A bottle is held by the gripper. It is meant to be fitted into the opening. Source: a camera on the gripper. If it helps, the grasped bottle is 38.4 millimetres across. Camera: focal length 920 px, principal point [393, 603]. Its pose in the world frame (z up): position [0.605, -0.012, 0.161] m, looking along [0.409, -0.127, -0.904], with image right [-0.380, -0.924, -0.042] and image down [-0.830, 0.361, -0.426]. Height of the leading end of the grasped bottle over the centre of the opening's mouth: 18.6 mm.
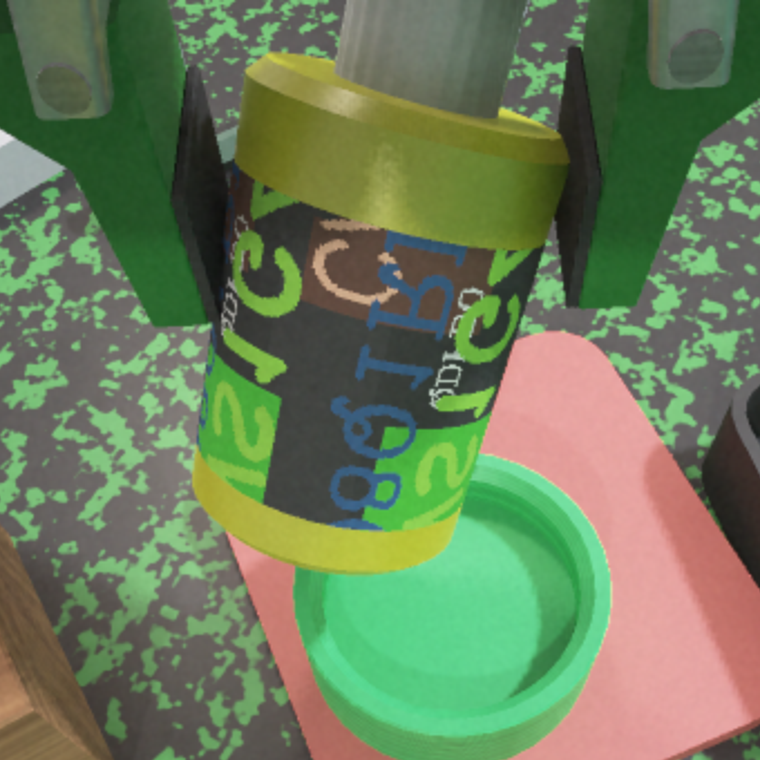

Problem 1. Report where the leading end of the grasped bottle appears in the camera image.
[323, 508]
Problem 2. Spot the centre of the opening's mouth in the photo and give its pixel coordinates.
[450, 582]
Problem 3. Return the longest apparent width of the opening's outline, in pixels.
261 px
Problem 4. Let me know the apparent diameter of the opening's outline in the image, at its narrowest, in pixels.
232 px
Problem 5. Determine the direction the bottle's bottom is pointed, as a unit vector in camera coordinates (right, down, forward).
[-0.23, 0.80, 0.55]
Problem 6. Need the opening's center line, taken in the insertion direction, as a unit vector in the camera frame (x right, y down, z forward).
[0.04, 0.43, 0.90]
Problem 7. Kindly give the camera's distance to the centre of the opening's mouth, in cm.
15.0 cm
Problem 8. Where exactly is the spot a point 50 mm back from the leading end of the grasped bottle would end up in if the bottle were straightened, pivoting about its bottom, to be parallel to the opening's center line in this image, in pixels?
[266, 241]
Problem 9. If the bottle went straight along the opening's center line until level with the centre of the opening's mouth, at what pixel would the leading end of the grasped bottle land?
[336, 567]
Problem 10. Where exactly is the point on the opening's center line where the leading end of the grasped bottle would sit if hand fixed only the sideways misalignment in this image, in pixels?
[452, 524]
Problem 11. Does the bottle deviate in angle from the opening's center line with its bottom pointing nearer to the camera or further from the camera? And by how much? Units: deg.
Nearer, 30 deg
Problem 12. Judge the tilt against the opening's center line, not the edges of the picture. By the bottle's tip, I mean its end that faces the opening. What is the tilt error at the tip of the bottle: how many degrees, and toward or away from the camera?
30° toward the camera
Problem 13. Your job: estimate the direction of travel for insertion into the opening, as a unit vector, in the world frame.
[0.00, 0.00, -1.00]
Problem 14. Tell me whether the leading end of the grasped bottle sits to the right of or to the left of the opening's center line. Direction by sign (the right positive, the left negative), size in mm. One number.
-18.5
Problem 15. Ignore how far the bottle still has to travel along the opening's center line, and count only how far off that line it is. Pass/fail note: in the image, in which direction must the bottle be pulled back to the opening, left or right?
Right
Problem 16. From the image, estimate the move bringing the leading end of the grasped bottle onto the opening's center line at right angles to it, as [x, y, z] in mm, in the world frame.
[-10.0, -16.2, 0.0]
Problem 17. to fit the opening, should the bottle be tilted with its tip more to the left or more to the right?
right
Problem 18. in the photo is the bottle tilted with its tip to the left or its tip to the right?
left
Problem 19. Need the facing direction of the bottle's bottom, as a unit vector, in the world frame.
[-0.36, 0.44, -0.83]
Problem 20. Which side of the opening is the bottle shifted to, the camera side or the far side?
The far side, 4.7 mm.
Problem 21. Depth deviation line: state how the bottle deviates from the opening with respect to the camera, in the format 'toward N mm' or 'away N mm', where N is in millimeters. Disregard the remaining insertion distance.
away 4.7 mm
